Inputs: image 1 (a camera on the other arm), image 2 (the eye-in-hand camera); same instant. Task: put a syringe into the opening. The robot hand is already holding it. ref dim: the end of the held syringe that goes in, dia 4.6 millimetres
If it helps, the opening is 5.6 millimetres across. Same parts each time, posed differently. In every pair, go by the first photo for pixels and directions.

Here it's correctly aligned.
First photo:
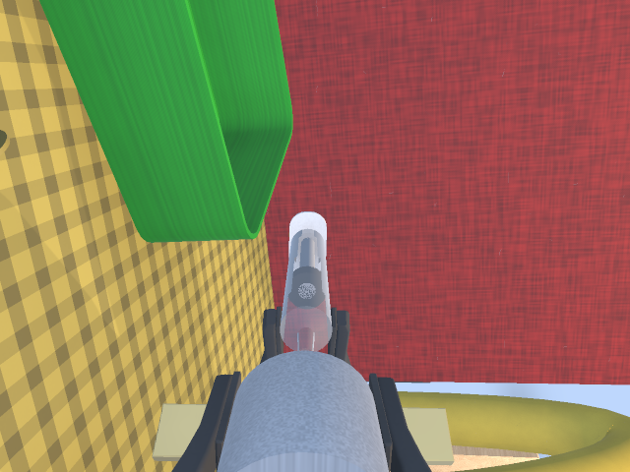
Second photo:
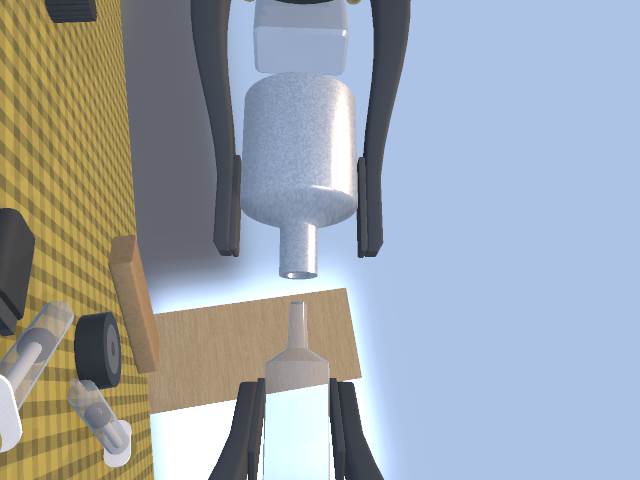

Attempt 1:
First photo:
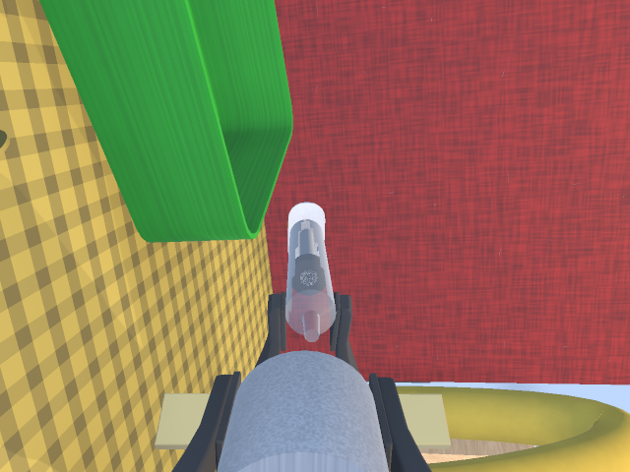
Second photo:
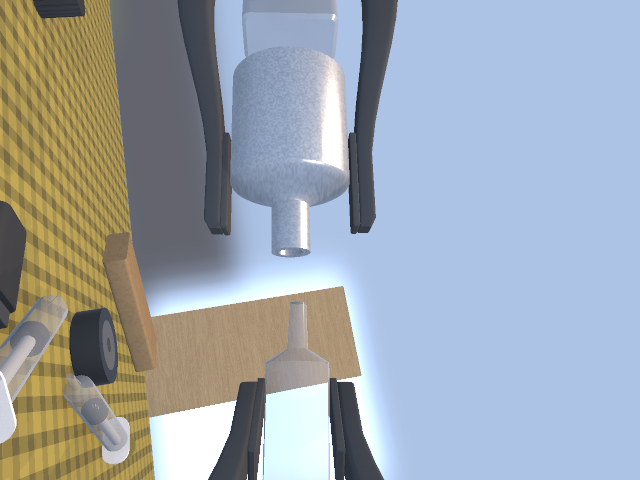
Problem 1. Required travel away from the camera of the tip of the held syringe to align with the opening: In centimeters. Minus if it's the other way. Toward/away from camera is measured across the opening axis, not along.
0.27

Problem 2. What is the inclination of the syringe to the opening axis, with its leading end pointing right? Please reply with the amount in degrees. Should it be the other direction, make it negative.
1

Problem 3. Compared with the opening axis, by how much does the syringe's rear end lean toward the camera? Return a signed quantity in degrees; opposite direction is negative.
0

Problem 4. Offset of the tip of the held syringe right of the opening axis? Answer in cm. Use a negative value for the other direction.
0.15
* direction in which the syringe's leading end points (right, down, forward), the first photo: [0.03, 0.27, -0.96]
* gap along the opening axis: 1.11 cm
